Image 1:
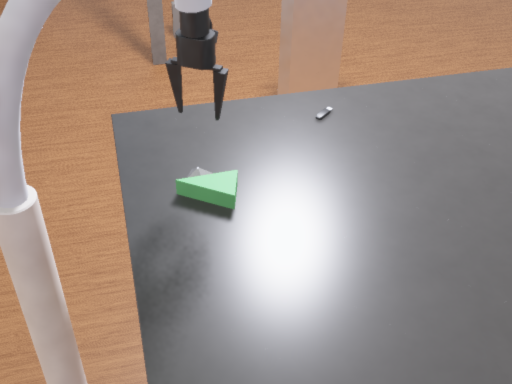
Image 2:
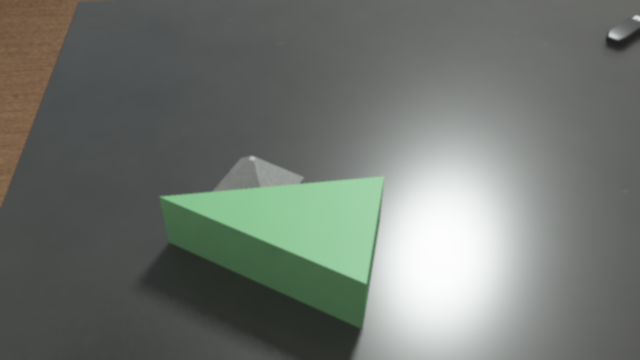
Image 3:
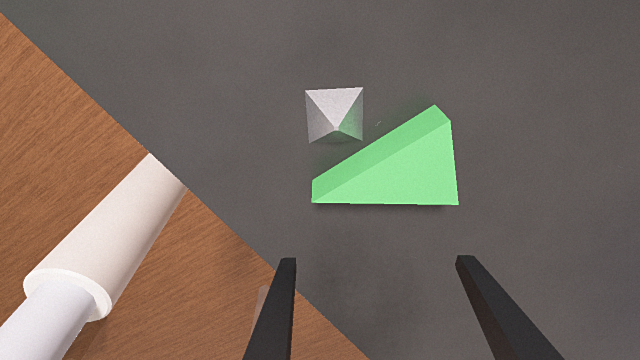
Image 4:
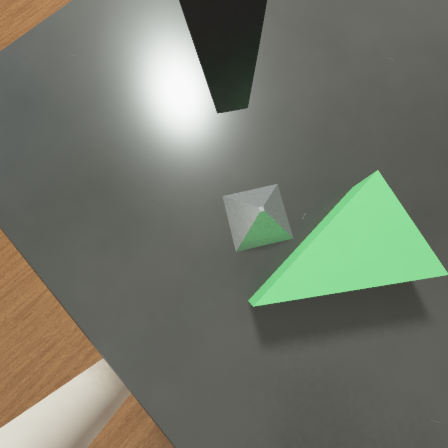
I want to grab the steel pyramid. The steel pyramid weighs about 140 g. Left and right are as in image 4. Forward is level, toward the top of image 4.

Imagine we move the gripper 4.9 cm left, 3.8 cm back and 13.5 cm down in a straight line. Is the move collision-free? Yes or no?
Yes
